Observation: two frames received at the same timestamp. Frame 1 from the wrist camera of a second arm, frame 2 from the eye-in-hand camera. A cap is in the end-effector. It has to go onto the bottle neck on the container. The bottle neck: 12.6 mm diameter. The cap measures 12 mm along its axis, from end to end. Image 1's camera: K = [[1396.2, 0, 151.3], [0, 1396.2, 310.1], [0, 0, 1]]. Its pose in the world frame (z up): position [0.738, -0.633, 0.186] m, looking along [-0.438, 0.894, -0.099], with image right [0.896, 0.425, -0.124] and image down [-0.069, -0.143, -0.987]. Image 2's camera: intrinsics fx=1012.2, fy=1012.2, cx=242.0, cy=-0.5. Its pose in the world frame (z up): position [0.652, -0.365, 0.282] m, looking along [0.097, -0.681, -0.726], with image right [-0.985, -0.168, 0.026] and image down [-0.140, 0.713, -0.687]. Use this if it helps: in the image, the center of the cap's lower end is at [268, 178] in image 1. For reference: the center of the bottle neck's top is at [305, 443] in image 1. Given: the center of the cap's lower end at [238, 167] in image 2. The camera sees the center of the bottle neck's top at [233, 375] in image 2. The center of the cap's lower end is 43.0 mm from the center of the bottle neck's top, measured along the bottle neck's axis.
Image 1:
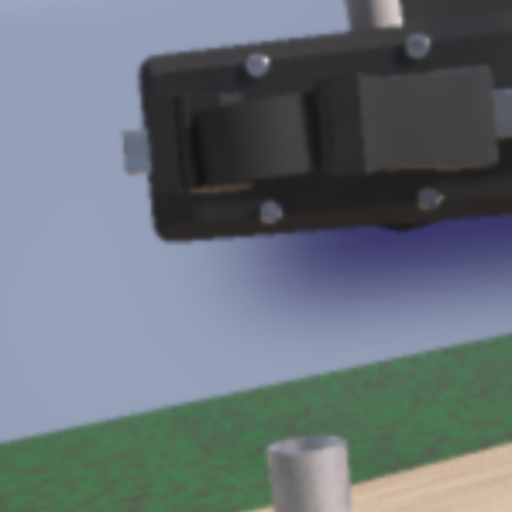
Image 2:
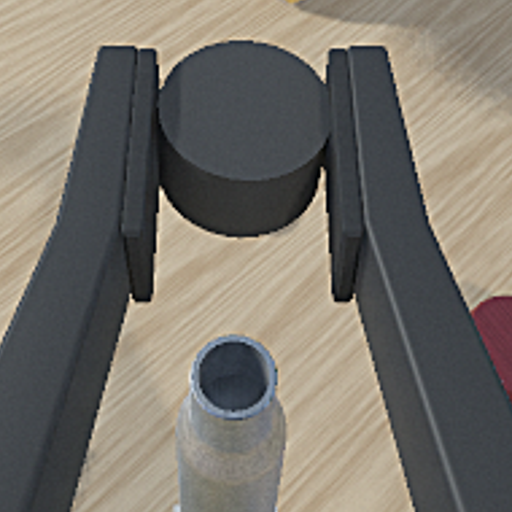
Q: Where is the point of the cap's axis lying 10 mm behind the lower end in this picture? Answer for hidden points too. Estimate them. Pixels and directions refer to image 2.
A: [244, 115]
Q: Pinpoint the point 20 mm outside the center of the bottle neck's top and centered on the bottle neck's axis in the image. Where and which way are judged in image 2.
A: [237, 310]
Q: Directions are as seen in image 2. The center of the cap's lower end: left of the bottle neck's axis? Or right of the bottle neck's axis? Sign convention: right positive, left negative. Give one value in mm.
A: -0.5
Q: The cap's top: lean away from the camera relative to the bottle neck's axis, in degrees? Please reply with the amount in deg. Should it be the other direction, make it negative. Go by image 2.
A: 0
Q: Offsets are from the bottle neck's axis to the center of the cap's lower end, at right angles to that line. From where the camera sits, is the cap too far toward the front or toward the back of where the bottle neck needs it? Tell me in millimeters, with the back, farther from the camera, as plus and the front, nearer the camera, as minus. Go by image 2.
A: +6.5 mm
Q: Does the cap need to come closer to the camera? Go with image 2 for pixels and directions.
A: Yes.
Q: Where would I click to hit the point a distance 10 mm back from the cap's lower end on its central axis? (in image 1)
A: [258, 113]
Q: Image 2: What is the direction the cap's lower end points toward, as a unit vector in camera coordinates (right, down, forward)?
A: [-0.07, 0.69, 0.72]
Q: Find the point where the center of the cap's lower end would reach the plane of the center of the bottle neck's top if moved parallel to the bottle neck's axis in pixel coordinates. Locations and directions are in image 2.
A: [232, 332]
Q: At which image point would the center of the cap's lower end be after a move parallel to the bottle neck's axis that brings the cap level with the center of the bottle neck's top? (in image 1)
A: [300, 453]
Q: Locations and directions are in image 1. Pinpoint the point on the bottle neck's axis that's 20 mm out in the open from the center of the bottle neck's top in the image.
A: [291, 321]
